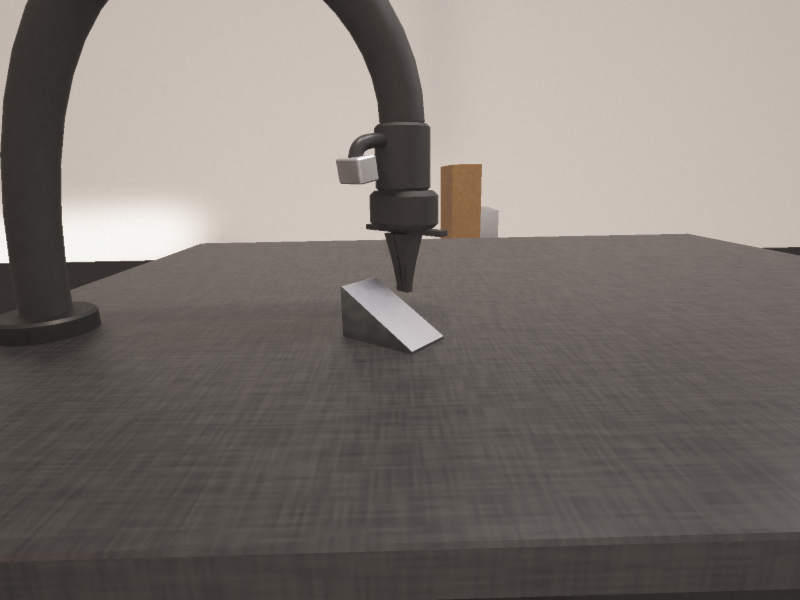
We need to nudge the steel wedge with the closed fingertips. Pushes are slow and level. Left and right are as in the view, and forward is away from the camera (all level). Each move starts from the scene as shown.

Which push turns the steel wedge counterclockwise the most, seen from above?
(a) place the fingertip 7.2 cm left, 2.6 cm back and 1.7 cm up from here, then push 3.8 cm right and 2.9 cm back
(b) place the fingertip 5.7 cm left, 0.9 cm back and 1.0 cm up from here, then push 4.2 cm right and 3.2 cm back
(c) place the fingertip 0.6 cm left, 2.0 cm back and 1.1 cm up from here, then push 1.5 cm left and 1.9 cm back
(c)

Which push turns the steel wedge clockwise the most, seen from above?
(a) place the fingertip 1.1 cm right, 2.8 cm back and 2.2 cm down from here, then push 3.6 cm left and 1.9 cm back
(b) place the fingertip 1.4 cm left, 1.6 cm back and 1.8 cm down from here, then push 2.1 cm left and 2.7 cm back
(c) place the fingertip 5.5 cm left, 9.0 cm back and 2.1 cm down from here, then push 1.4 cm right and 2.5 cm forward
(c)

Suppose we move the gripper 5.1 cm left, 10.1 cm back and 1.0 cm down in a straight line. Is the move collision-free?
No.

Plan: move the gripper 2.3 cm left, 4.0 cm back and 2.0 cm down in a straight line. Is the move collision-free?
No.
